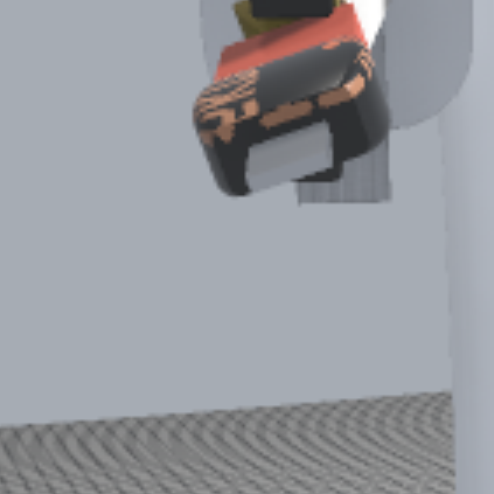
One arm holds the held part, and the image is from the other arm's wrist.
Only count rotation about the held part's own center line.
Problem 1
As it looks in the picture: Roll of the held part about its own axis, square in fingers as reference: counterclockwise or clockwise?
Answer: Counterclockwise
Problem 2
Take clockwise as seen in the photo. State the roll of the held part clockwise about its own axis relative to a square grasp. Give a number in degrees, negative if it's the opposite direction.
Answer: -17
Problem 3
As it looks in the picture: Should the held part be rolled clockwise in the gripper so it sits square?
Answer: Yes
